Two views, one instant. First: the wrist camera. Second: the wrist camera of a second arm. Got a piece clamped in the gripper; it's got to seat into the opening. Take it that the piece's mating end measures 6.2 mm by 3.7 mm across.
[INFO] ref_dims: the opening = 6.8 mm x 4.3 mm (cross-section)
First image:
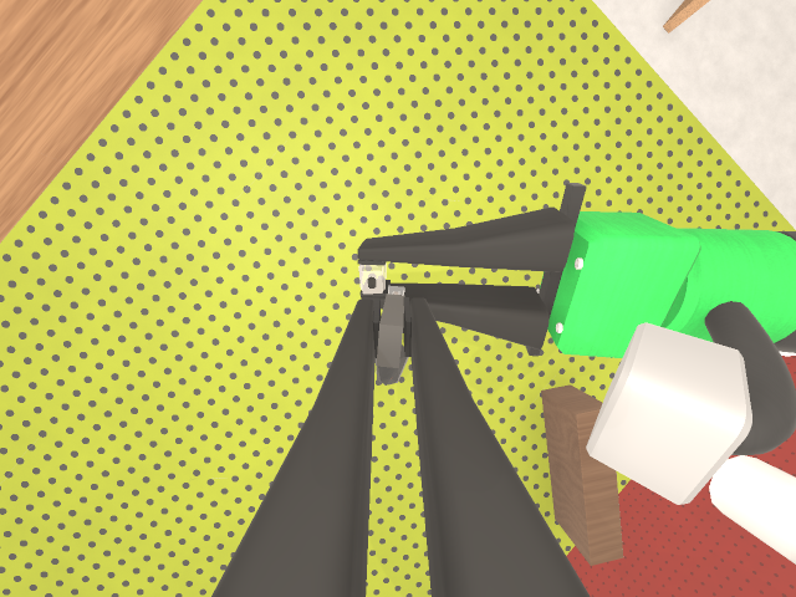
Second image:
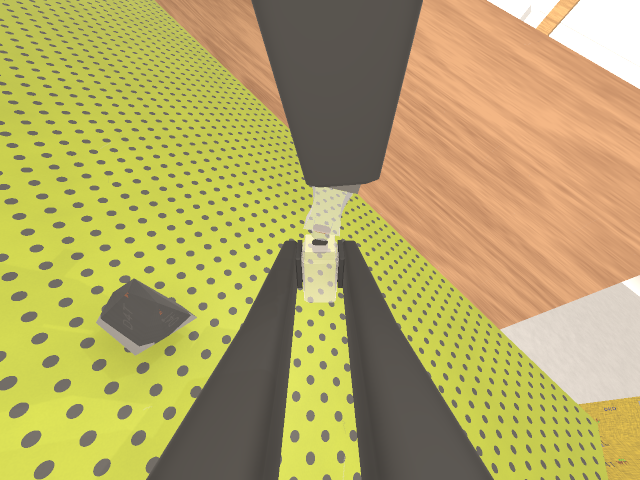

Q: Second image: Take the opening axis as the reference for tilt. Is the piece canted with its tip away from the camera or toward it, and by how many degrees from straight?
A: Tip toward the camera, 3°
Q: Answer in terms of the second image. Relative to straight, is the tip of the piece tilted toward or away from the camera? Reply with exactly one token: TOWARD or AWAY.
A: TOWARD
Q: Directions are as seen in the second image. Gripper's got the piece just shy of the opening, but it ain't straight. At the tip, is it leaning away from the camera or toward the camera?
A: Toward
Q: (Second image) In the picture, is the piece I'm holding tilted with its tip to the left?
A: Yes
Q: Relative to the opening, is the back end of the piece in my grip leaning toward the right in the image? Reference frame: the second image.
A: Yes
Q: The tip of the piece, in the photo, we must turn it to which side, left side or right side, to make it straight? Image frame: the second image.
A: right
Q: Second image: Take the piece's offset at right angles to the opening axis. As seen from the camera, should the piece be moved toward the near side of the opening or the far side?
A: far
